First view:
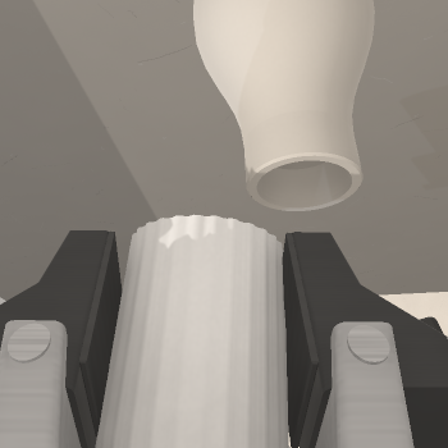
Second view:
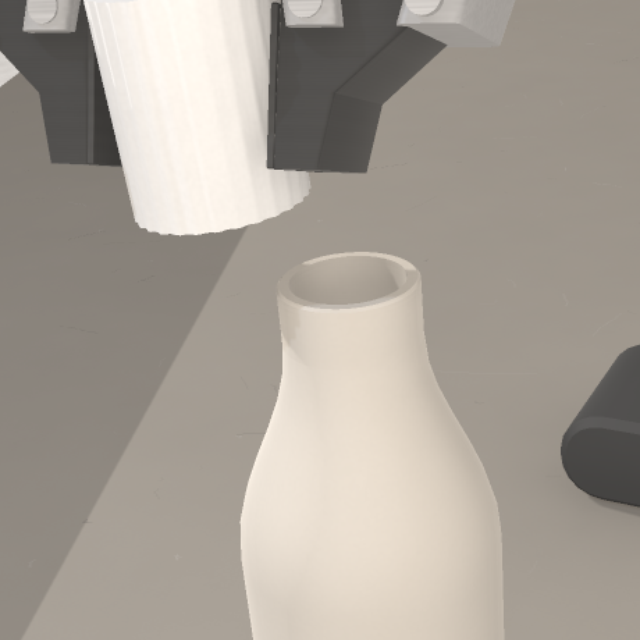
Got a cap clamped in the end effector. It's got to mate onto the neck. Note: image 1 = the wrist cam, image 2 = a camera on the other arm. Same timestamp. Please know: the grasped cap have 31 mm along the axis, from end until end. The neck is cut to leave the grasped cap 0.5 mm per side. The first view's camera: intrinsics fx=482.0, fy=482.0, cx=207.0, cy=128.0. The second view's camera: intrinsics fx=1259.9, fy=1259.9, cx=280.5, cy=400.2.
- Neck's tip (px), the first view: [303, 186]
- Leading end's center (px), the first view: [206, 249]
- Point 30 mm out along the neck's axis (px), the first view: [328, 368]
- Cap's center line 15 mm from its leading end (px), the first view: [199, 344]
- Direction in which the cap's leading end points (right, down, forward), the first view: [0.07, -0.80, 0.59]
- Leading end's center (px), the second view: [222, 201]
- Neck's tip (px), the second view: [347, 279]
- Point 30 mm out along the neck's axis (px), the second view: [330, 70]
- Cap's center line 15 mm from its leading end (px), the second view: [202, 98]
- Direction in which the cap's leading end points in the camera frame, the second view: [0.17, 0.87, 0.46]
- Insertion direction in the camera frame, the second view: [0.10, 0.87, 0.48]
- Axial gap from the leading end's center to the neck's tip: 11.6 mm
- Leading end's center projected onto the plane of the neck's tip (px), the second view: [232, 276]
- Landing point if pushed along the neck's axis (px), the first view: [207, 188]
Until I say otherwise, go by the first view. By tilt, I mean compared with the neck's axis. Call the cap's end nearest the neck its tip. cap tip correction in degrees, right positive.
-3.9
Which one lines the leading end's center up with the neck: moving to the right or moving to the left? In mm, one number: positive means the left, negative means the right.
-17.5
